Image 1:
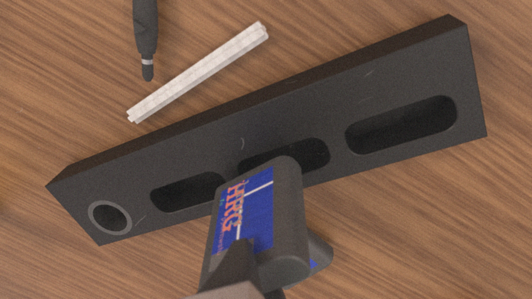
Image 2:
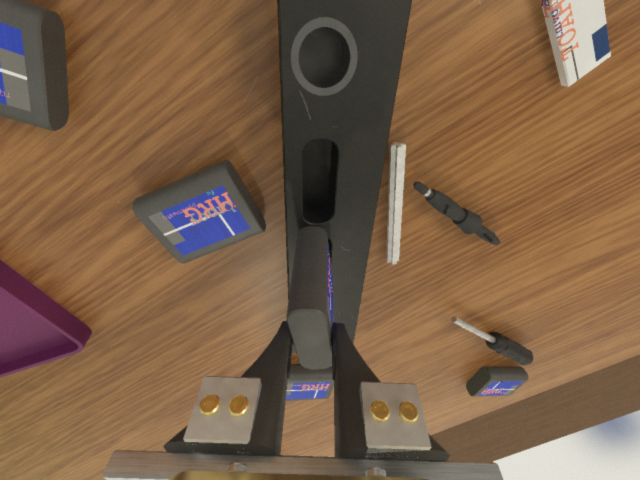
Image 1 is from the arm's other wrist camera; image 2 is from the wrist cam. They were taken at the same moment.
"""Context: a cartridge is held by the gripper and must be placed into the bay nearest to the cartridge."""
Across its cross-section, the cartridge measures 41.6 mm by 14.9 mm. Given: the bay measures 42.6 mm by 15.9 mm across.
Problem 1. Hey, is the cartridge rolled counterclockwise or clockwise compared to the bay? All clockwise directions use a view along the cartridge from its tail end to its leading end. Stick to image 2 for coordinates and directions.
Counterclockwise
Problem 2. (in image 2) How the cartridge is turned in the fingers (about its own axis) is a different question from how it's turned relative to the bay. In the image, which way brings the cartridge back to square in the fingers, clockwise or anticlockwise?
clockwise
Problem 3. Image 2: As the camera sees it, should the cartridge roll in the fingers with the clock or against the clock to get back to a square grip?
with the clock
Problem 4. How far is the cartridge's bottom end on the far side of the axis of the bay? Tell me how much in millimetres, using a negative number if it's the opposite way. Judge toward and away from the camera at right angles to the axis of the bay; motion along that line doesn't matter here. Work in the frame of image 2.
-12
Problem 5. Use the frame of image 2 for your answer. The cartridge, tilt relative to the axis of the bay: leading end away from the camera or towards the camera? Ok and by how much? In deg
Towards, 1°
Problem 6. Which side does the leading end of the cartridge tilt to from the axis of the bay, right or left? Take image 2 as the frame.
Right
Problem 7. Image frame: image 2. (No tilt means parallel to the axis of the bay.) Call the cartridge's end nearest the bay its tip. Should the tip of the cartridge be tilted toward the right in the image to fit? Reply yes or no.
no
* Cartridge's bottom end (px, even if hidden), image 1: (257, 181)
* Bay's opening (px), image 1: (282, 164)
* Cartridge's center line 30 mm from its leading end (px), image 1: (254, 236)
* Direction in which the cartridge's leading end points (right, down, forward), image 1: [0.02, -0.62, 0.79]
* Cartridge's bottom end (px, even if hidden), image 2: (315, 257)
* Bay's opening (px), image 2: (316, 267)
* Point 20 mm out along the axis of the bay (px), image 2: (321, 293)
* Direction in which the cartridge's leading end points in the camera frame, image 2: [0.02, -0.62, 0.79]
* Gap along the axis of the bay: 6 mm
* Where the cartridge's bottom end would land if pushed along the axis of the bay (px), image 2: (314, 250)
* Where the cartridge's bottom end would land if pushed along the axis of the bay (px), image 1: (259, 174)
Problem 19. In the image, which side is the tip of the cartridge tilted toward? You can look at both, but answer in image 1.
Left
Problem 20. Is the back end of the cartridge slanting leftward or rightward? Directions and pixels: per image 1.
It slants rightward.
